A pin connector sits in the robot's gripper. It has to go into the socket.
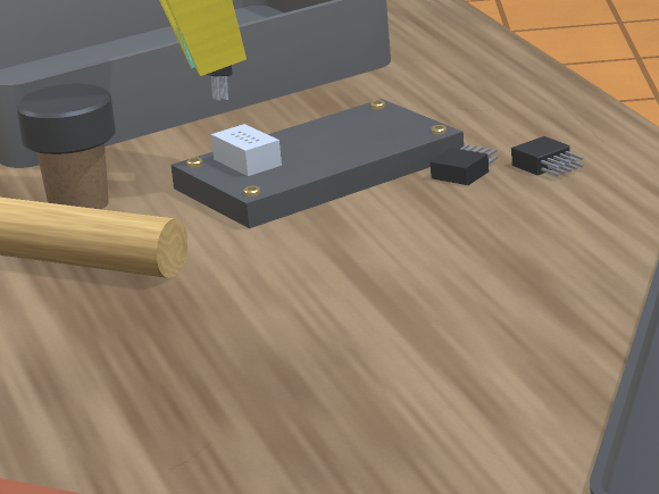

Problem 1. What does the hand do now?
Tilt the pin connector's tail end 3° left and 16° toward the camera, pivoting on its lower end. Turn it 21° counterclockwise, as seen from its tail end. Move the pin connector 6.3 mm right and 7.9 mm toward the camera. Then push it straight in.
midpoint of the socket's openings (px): (244, 137)
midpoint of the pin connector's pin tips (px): (220, 99)
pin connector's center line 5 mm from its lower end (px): (219, 83)
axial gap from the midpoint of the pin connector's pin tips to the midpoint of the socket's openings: 10.4 mm
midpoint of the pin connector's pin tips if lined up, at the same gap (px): (241, 105)
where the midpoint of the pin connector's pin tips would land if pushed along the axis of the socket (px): (223, 130)
